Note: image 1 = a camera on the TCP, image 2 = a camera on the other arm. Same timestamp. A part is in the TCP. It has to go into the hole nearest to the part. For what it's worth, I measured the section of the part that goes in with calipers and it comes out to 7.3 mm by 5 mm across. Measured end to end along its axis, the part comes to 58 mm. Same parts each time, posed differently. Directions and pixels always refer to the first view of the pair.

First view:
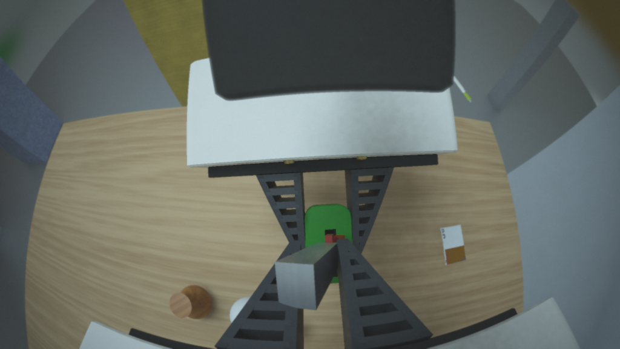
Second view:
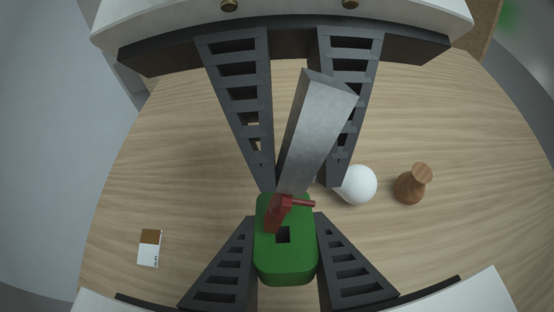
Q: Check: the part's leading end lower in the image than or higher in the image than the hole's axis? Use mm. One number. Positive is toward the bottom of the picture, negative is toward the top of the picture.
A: 2
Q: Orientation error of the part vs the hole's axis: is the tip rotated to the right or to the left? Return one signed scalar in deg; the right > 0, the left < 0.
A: 18
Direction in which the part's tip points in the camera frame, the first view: [0.34, 0.05, 0.94]

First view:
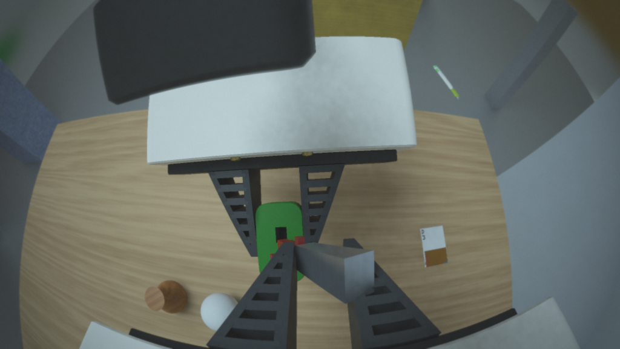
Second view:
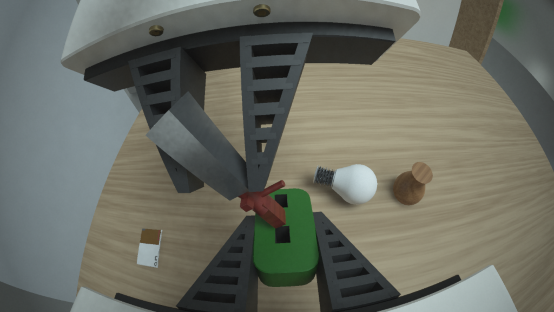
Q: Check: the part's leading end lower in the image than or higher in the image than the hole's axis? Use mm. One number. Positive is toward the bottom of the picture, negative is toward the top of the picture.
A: 5
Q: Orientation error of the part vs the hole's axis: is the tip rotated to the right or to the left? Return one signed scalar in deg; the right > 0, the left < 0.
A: -32
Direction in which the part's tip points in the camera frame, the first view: [-0.50, 0.10, 0.86]

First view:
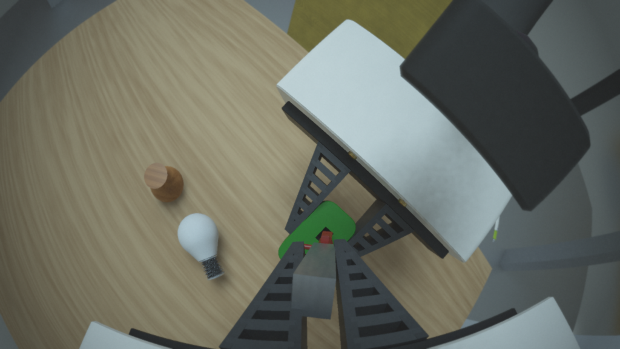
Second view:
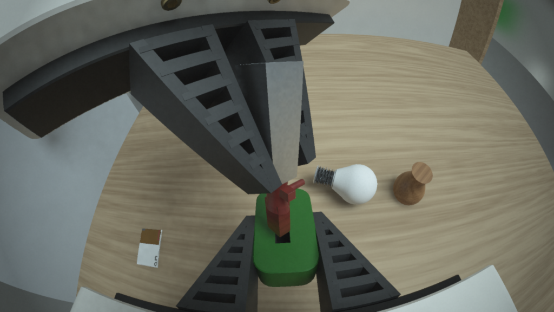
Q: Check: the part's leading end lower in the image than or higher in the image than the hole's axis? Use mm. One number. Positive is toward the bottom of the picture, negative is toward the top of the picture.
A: 0
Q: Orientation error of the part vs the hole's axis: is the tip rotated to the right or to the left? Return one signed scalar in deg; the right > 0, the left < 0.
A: 7
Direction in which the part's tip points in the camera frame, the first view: [0.14, -0.04, 0.99]
